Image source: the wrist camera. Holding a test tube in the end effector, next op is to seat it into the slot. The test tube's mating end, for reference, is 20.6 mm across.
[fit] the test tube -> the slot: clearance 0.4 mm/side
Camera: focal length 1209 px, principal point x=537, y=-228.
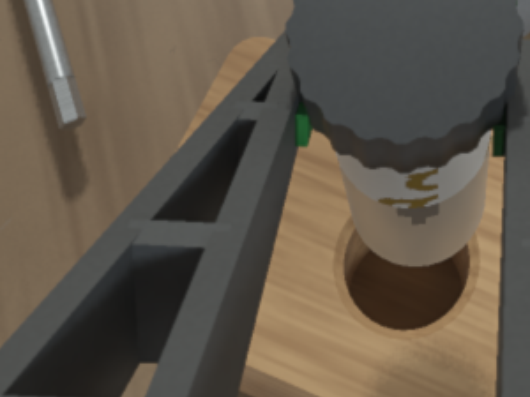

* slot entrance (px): x=407, y=260
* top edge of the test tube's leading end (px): x=421, y=137
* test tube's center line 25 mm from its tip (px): x=414, y=145
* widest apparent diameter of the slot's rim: 134 px
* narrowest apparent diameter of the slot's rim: 125 px
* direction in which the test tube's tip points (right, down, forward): [-0.06, 0.57, 0.82]

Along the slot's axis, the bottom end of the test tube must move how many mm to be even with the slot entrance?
Hard to tell from nearly end-on: probably 18 to 42 mm. A look from the side would settle it.
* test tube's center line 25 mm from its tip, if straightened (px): x=421, y=148
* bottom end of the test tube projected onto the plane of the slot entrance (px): x=415, y=238

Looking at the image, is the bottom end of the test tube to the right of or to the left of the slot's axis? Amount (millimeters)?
1.2 mm right

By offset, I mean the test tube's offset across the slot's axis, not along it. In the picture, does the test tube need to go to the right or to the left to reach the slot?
It needs to go to the left.

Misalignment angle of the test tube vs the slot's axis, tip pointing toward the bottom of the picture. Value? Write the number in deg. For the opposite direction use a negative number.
1

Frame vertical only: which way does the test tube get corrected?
Toward the bottom

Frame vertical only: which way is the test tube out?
Toward the top

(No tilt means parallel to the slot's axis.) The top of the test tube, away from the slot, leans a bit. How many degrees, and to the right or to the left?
2° to the left

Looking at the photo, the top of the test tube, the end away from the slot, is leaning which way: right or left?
left
